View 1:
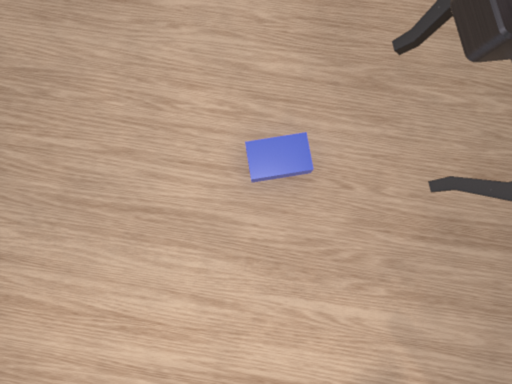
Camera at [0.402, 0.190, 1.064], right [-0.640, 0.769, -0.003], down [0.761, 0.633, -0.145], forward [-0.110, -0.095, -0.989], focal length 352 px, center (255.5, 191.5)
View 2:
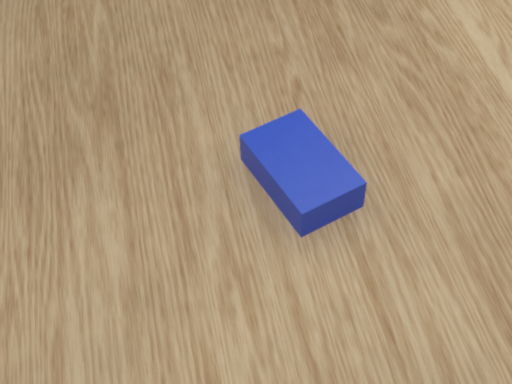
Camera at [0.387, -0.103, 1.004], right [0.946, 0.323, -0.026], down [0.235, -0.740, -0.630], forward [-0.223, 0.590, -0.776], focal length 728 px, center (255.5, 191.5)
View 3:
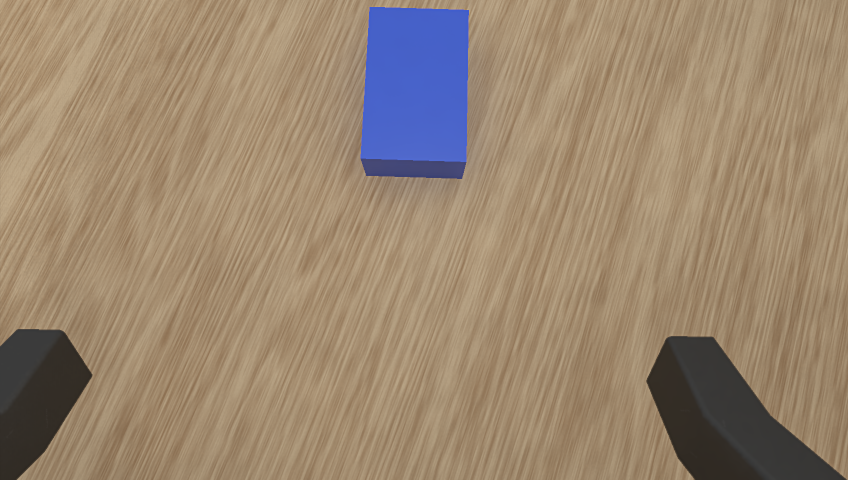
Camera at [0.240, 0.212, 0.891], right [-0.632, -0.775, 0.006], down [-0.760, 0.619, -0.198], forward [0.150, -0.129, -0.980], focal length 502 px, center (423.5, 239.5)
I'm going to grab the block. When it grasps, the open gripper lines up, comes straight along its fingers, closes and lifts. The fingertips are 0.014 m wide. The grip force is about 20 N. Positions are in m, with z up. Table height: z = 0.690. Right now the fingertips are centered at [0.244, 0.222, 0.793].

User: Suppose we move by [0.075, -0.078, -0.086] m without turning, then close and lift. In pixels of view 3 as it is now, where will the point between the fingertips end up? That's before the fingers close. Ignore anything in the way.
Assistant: [427, 73]

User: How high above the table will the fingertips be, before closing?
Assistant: 0.018 m

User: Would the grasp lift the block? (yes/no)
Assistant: yes
